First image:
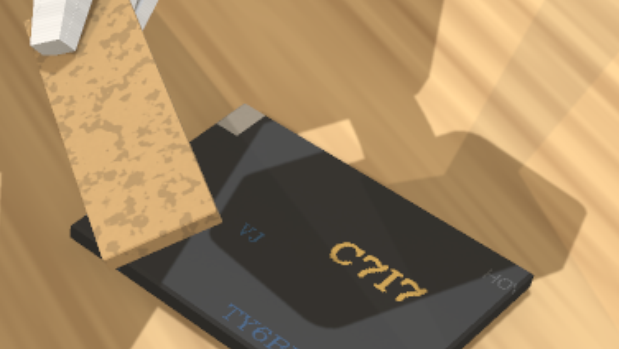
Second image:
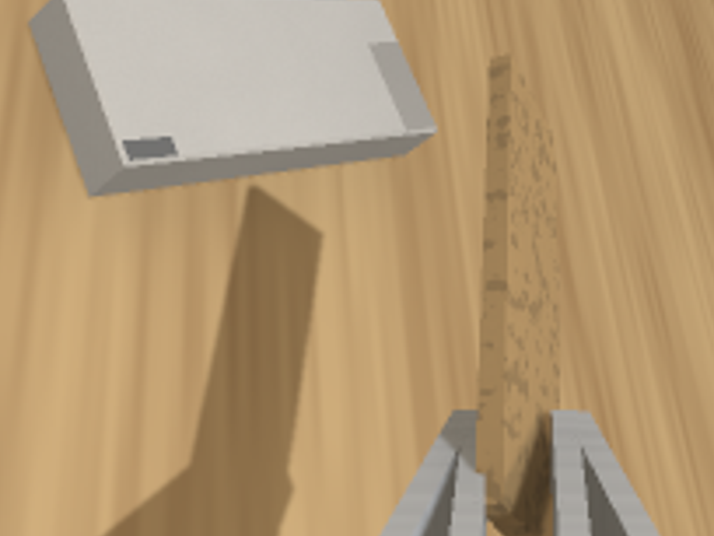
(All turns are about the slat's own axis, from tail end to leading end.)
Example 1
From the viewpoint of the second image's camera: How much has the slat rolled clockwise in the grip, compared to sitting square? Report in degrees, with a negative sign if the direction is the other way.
-19.8

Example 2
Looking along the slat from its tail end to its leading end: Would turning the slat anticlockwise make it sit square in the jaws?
no

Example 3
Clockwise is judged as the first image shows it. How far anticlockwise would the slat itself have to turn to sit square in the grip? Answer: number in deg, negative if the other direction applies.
19.8
